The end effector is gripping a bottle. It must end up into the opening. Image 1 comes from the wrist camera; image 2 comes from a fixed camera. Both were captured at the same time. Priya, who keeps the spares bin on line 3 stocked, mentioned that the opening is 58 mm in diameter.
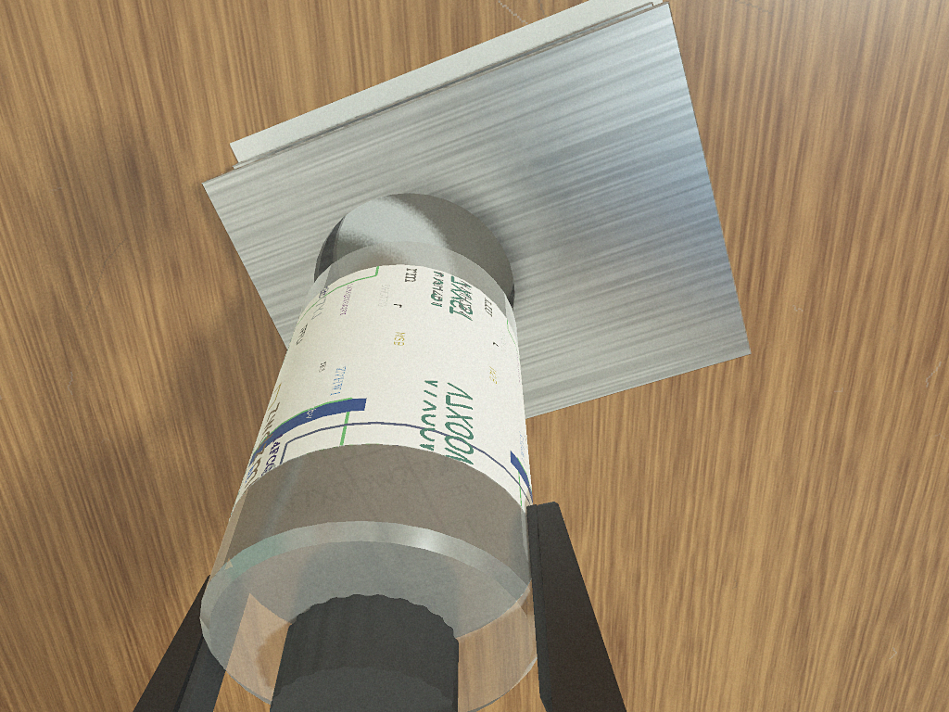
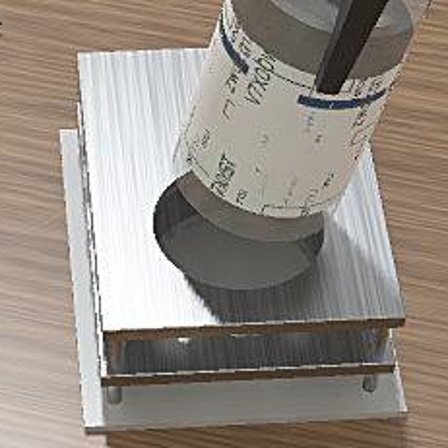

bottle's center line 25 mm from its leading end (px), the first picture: [402, 393]
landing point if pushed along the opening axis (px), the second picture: [249, 223]
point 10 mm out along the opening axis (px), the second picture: [240, 203]
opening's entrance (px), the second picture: [238, 224]
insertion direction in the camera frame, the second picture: [0.00, 0.58, 0.82]
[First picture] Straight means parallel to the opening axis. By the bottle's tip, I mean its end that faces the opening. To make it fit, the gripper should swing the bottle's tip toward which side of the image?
Right
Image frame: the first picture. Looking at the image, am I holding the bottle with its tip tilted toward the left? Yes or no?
Yes
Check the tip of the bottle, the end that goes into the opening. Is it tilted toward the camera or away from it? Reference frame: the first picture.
Toward the camera
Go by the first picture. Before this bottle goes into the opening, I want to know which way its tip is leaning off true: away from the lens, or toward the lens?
Toward the lens
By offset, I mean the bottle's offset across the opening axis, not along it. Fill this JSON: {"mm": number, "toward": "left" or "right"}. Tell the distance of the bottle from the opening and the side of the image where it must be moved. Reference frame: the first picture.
{"mm": 2.5, "toward": "left"}
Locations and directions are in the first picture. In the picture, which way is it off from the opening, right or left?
right
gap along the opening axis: 20.7 mm
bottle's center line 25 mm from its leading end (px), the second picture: [276, 126]
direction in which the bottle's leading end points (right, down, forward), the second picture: [-0.19, 0.57, 0.80]
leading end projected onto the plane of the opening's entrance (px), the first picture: [418, 305]
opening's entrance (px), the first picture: [413, 293]
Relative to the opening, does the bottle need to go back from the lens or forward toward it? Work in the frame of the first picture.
Forward toward the lens, 2.9 mm.
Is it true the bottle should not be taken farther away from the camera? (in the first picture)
Yes
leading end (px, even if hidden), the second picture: [254, 180]
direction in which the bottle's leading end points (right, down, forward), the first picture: [0.00, -0.59, 0.81]
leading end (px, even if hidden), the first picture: [409, 334]
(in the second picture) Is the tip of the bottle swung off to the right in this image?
No.
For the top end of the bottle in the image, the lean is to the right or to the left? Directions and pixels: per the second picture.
right
